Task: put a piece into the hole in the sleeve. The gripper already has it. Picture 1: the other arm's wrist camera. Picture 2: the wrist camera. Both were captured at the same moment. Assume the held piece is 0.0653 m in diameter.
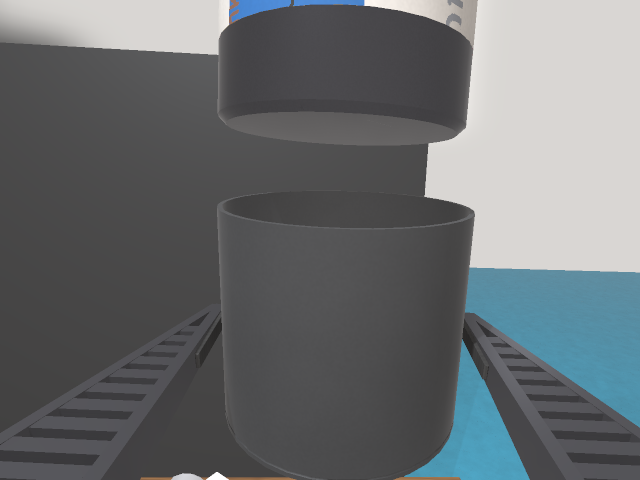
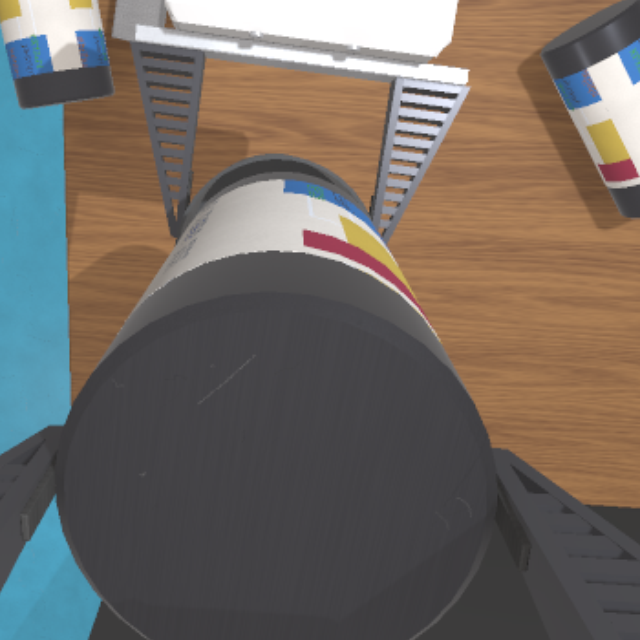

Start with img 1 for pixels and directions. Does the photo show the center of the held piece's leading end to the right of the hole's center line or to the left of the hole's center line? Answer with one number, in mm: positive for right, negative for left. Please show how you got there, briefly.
Leading end at [340, 133], hole at [344, 204]
Gap along the axis ≈ 19.4 mm
Pushed straight in, it lands at [339, 203]
Its miss has a component of 5.6 px left
Scale that way ≈ 3.54 px/mm
Offset = 5.6 / 3.54 = 1.6 mm
Answer: -1.6

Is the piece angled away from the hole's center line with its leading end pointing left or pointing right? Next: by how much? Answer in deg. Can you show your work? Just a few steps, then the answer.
Leading end at [340, 133]
30 mm back along its center line: [346, 17]
If it were straight, that would be at [344, 12]
The difference has a component of 2.9 px right
At about 3.82 px/mm, that's 2.9 / 3.82 = 0.8 mm
Its rear end leans asin(0.8 / 30) = 2° that way, so its leading end points left
Answer: Left, 2°

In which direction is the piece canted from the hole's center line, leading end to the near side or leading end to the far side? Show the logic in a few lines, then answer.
If it were straight, the piece would be seen about 92° from end-on
It's seen about 97° from end-on
Its rear end leans 97 - 92 = 5° to the far side, so its leading end points to the near side
Answer: Near side
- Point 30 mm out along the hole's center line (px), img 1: [348, 91]
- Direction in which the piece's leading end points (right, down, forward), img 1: [-0.05, 0.99, 0.13]
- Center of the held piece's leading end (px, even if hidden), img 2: [281, 275]
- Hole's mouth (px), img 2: [275, 259]
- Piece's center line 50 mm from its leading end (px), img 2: [278, 329]
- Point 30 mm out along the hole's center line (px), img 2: [277, 274]
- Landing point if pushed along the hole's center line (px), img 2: [279, 265]

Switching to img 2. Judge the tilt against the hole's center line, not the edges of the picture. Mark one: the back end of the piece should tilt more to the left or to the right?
right
